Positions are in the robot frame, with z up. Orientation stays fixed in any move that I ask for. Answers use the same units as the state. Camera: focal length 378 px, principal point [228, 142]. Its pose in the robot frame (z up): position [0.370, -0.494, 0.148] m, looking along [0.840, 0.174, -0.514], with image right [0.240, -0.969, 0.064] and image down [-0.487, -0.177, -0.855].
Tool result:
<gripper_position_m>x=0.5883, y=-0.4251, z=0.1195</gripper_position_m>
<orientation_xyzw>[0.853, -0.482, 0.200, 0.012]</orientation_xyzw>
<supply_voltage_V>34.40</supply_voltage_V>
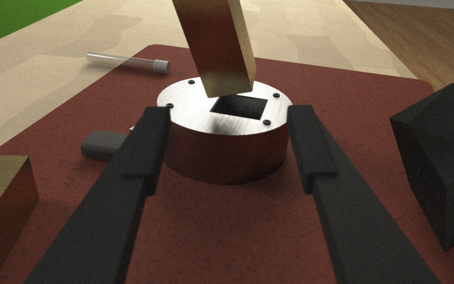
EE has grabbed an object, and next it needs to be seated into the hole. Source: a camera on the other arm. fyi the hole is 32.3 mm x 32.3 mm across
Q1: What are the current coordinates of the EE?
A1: x=0.5883, y=-0.4251, z=0.1195

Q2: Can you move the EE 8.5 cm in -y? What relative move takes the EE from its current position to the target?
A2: x=0.0000, y=-0.0850, z=0.0000
